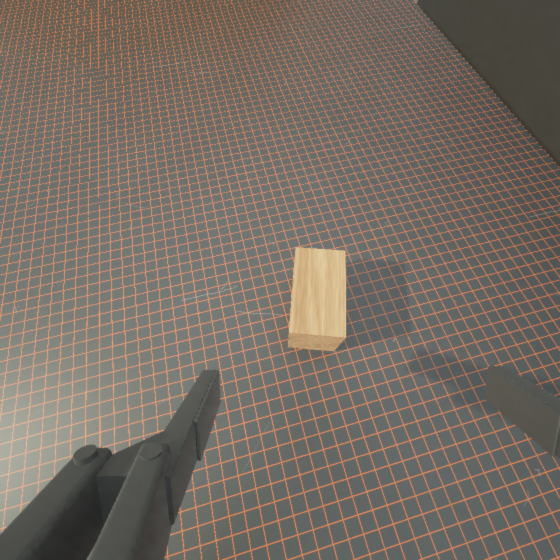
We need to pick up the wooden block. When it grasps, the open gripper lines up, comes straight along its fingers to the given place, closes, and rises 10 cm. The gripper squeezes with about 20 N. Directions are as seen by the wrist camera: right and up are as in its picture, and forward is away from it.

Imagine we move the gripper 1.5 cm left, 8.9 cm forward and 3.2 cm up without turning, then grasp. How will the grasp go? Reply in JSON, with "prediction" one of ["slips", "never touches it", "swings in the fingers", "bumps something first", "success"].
{"prediction": "success"}

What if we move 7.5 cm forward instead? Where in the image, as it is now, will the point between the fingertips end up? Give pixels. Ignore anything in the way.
(323, 341)

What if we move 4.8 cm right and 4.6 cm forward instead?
(421, 353)

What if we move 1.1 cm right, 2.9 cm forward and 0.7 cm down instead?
(360, 377)

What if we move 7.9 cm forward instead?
(322, 340)

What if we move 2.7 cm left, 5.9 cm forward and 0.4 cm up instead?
(280, 340)

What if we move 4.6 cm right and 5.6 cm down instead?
(474, 530)

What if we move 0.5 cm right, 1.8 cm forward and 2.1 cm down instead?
(353, 415)
